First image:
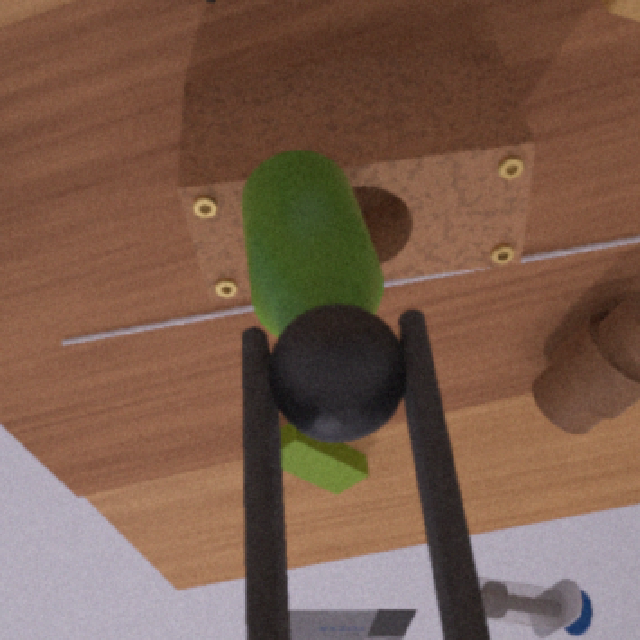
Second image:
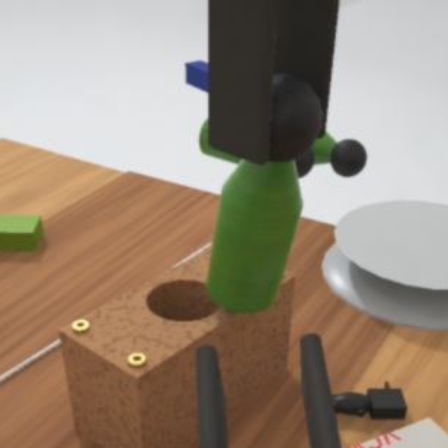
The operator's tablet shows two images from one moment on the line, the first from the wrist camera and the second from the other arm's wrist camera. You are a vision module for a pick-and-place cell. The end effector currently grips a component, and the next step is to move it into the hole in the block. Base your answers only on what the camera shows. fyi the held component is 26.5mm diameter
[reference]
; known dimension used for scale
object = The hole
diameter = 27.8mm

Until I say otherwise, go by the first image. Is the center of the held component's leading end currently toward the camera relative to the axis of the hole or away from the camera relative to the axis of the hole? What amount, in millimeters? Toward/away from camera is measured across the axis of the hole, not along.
toward, 15.6 mm
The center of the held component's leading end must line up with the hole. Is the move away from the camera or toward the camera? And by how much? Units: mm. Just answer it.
away, 15.6 mm
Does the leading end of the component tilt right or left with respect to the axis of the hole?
left
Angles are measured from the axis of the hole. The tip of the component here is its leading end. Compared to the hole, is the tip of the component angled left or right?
Left.
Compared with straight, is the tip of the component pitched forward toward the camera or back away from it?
The tip is pitched back away from the camera.
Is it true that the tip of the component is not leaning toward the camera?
Yes
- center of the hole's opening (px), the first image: [358, 230]
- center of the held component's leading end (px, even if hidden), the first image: [296, 203]
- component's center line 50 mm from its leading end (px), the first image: [324, 317]
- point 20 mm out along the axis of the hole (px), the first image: [366, 286]
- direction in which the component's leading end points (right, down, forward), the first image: [-0.11, -0.59, 0.80]
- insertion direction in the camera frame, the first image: [-0.05, -0.77, 0.64]
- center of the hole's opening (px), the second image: [184, 299]
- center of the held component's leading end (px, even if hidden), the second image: [241, 287]
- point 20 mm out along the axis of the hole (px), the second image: [183, 251]
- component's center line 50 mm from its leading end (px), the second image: [268, 170]
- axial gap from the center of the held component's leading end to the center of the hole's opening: 5.4 mm
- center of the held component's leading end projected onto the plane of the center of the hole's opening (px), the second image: [241, 300]
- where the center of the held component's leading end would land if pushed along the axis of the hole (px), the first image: [295, 188]
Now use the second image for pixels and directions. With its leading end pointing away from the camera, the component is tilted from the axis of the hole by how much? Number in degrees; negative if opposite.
13
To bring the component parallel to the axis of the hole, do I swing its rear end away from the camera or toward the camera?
away
